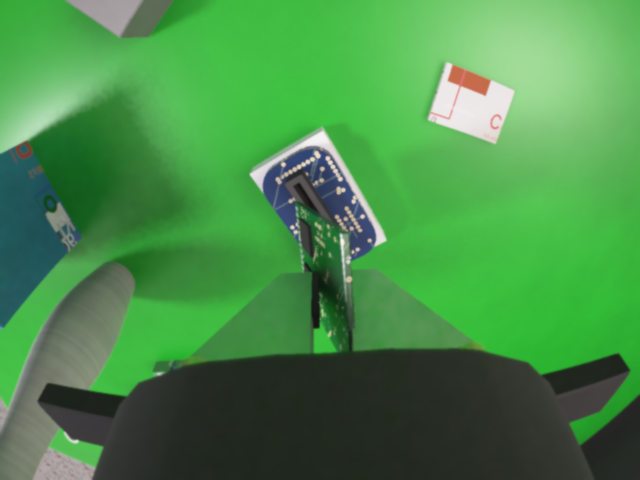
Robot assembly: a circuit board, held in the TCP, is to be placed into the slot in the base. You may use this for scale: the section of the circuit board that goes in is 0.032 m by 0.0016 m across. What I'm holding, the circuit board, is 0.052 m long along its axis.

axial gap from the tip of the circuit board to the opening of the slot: 13 mm
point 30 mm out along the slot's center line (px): (321, 268)
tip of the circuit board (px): (302, 248)
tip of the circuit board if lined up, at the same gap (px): (320, 239)
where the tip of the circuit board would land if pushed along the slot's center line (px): (303, 229)
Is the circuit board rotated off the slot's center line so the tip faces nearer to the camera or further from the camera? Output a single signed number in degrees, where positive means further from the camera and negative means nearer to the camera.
+18
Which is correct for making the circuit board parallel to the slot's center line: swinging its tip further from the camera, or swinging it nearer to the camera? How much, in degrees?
18° nearer
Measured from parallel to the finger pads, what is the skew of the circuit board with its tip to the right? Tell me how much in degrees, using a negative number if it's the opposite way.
-14
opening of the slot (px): (320, 220)
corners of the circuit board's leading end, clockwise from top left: (294, 201), (299, 201), (309, 292), (305, 293)
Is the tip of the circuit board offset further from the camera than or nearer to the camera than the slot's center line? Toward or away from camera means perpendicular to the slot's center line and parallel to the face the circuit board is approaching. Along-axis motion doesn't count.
further
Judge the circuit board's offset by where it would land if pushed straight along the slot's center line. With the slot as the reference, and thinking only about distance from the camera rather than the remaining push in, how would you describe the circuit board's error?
Further from the camera than the target
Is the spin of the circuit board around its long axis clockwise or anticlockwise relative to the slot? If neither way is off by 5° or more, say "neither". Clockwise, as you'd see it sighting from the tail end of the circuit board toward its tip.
clockwise
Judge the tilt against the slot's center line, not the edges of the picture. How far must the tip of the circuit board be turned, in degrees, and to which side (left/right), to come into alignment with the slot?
12 degrees, right
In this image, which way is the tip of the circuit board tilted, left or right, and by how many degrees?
Left, 12 degrees
